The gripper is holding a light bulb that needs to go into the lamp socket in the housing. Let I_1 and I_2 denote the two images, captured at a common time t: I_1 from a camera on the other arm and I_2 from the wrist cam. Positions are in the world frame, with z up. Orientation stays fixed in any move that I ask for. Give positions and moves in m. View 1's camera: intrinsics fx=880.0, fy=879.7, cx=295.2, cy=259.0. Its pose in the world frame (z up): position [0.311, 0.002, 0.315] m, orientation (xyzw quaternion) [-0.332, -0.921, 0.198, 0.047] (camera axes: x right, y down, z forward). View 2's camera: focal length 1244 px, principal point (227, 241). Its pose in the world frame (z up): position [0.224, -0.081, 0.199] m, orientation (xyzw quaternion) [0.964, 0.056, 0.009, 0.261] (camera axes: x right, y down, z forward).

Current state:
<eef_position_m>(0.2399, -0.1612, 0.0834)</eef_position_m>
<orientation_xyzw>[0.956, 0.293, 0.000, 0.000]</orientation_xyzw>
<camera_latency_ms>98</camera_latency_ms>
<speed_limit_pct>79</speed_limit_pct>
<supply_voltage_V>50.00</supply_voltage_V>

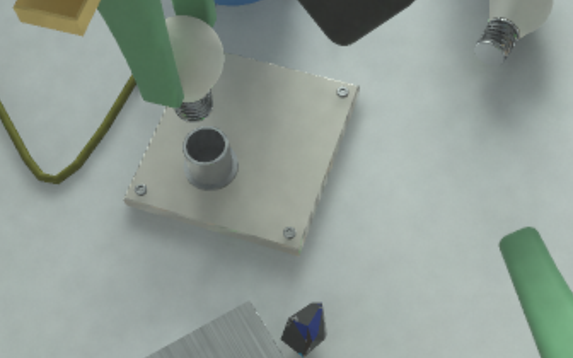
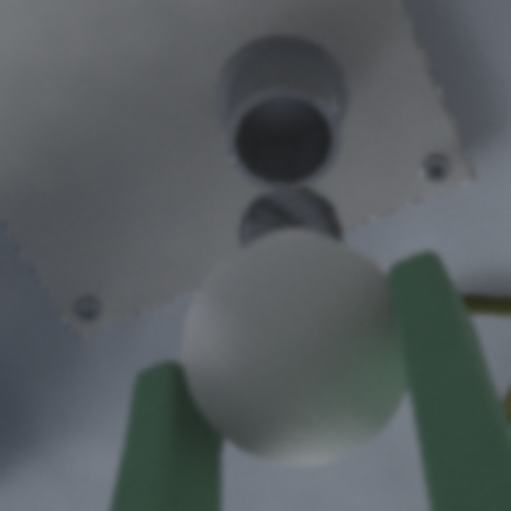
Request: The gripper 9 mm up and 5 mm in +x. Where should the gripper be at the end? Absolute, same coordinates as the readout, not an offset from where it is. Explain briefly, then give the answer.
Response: Now at (0.2399, -0.1612, 0.0834)
Move by (0.0050, 0.0000, 0.0090)
x: 0.2399 + 0.0050 = 0.2449
y: -0.1612 + 0.0000 = -0.1612
z: 0.0834 + 0.0090 = 0.0924
So: (0.2449, -0.1612, 0.0924)
